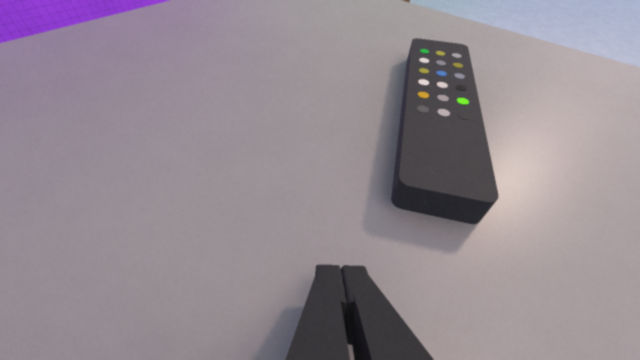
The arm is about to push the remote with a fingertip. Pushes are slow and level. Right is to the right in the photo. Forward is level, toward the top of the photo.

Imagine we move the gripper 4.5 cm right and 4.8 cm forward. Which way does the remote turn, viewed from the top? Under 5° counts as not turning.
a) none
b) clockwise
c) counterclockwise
a

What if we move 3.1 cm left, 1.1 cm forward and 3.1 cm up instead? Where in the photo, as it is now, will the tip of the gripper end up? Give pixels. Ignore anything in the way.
[251, 211]
